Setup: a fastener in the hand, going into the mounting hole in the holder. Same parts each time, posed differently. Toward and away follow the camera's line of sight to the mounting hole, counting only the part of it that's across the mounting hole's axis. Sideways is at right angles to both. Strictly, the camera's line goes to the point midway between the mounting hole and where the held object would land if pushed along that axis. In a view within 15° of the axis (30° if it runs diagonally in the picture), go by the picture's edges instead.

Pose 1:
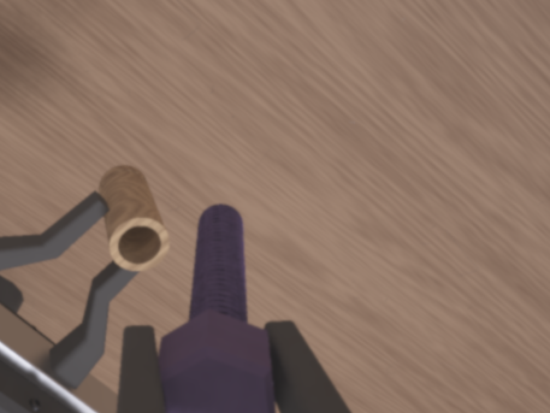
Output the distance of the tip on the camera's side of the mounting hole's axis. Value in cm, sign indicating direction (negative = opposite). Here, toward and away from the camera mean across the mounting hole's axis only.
+0.71

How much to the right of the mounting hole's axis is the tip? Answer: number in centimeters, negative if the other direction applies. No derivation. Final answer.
+2.36
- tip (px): [220, 222]

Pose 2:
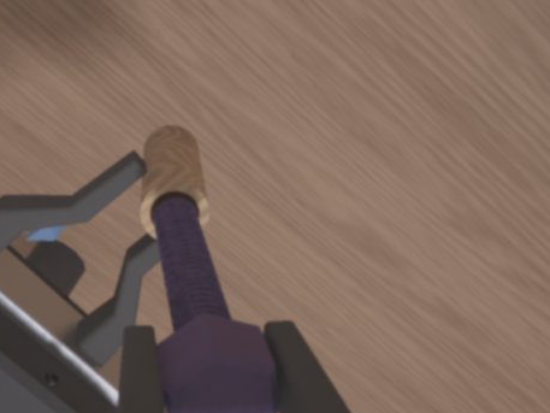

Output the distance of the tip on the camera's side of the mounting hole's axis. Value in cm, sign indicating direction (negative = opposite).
-0.02

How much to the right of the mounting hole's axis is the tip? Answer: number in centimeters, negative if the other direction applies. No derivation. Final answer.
0.00
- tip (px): [174, 217]

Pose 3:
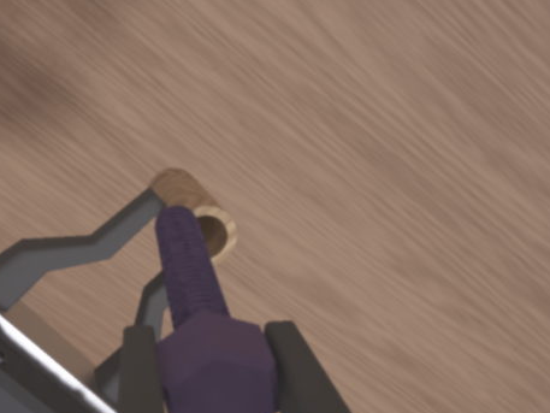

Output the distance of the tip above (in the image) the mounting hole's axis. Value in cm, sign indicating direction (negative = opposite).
+0.54

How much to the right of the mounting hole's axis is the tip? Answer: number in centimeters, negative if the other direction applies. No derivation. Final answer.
-0.90
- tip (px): [175, 224]

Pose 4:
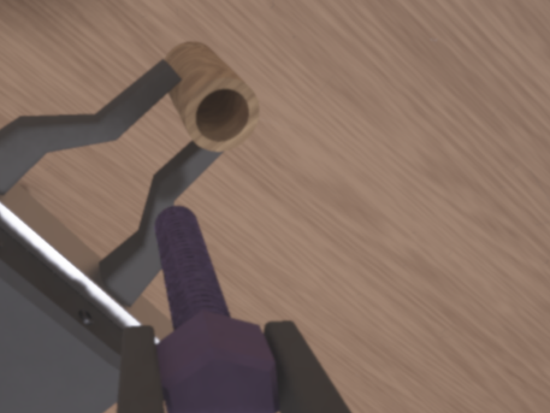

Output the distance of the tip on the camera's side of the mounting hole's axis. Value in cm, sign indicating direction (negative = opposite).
-2.12

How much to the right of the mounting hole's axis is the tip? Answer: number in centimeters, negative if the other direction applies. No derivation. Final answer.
-2.23
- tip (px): [175, 224]
